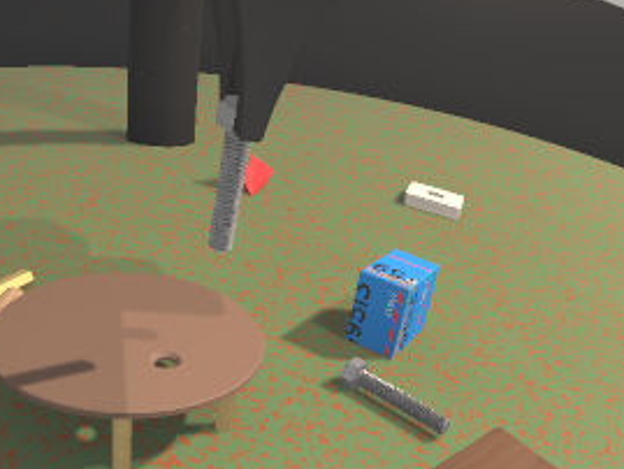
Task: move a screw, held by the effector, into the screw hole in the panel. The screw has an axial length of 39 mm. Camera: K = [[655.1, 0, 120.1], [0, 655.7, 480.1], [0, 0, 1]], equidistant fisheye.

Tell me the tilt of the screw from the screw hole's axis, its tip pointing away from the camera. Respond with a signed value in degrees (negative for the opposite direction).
+17.3

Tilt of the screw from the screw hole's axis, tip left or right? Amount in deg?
Left, 3.1°

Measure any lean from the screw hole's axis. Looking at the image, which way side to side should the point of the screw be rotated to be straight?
Right

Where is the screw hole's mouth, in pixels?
(165, 359)

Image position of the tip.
(220, 245)

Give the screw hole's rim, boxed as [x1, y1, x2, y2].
[153, 353, 177, 366]

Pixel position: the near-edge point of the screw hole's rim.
(164, 366)

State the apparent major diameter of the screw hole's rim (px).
24 px

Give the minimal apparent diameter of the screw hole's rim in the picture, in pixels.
12 px

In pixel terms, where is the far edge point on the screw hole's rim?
(166, 353)

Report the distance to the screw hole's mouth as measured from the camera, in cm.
17.7 cm

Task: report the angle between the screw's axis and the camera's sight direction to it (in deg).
51.5°

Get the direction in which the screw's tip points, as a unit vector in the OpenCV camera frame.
[-0.02, 0.50, 0.87]

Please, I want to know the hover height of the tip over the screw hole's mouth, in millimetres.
34 mm

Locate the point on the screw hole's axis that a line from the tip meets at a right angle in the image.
(171, 243)

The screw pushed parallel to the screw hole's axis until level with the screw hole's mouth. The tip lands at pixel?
(209, 361)
